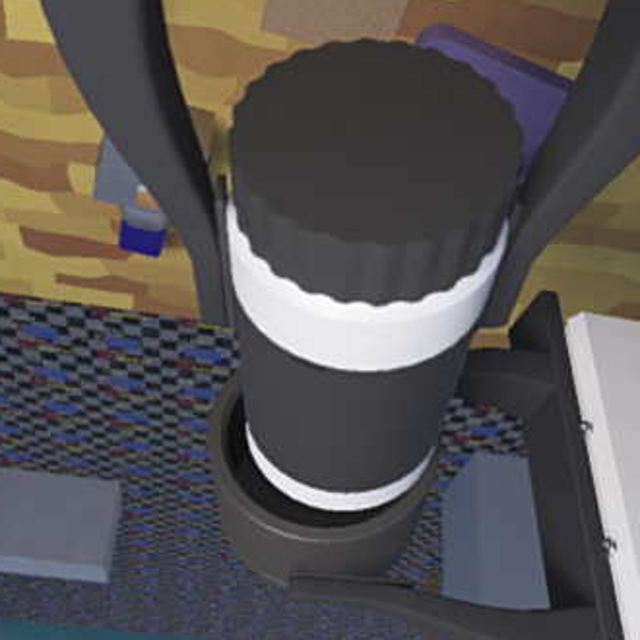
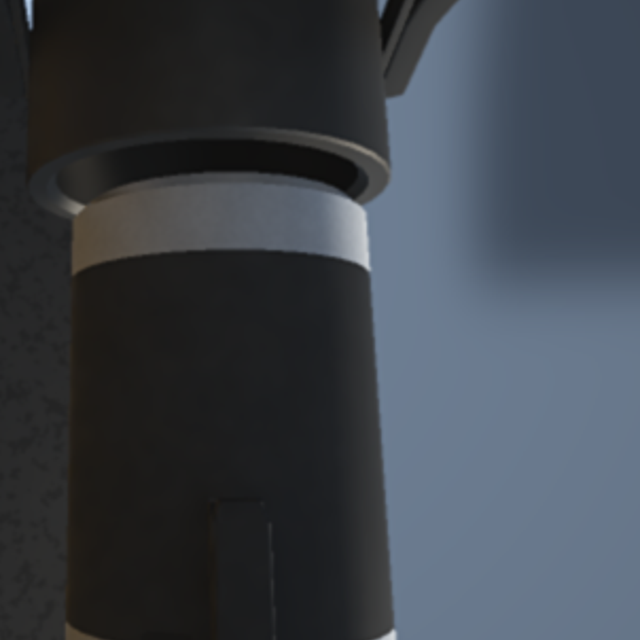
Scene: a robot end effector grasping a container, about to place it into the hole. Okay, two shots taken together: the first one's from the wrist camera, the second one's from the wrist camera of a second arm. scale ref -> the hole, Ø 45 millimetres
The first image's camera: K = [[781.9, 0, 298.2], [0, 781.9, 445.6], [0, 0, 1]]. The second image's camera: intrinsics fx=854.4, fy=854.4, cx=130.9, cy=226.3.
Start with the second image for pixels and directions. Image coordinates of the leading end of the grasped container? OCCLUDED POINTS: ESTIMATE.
(216,212)
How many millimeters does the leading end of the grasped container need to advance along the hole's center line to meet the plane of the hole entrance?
4 mm
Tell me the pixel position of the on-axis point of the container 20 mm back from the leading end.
(220,350)
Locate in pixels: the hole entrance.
(205,193)
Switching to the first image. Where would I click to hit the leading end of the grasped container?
(340,427)
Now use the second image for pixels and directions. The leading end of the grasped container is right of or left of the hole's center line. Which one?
right
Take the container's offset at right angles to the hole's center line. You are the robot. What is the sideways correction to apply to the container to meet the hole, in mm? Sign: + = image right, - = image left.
-2 mm
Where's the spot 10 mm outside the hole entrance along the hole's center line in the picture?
(206,257)
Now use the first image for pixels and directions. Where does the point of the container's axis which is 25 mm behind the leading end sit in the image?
(348,364)
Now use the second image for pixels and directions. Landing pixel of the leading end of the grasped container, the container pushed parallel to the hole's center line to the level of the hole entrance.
(215,186)
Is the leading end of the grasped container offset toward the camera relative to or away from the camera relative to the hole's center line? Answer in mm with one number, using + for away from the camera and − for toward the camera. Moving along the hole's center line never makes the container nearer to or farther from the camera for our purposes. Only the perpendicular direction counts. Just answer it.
-3
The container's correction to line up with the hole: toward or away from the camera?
Away
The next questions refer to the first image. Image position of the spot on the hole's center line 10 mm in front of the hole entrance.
(326,408)
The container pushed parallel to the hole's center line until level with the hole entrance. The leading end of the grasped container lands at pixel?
(339,436)
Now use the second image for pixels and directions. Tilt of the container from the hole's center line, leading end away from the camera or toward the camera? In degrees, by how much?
0°
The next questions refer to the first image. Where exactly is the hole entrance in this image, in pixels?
(324,431)
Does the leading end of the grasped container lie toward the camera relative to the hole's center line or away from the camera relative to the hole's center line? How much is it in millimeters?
1 mm toward
